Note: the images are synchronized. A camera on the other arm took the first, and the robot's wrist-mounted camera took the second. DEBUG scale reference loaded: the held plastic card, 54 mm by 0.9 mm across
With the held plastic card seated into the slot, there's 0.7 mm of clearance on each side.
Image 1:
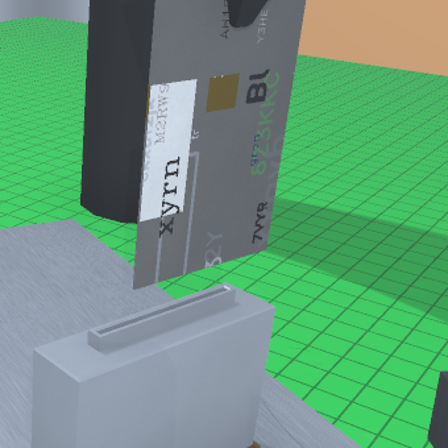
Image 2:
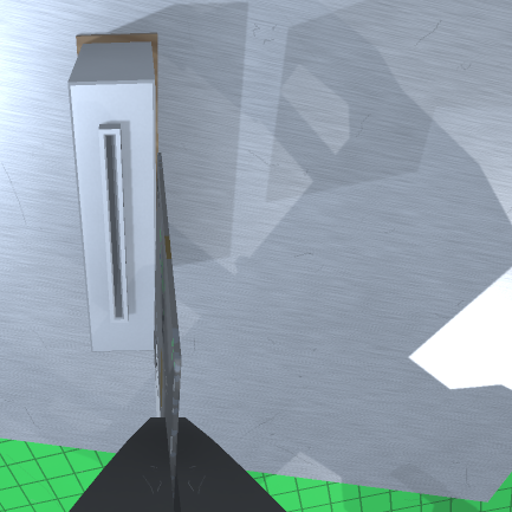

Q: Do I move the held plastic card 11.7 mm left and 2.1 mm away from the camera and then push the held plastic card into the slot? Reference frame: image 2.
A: Yes. It's already straight, so go ahead.
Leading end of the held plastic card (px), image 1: (203, 268)
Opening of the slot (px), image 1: (165, 308)
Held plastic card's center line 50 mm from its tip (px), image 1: (223, 100)
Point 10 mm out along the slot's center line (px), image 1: (168, 279)
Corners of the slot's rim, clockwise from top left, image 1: (96, 330), (223, 286), (228, 288), (101, 333)
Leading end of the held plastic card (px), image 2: (157, 257)
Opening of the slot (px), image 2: (114, 235)
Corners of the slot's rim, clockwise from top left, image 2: (105, 136), (113, 136), (122, 317), (115, 317)
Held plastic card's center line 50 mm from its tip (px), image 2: (163, 367)
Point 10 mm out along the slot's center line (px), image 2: (113, 250)
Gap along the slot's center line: 18.1 mm
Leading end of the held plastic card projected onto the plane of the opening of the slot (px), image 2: (155, 229)
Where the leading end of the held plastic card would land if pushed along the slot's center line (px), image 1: (196, 321)
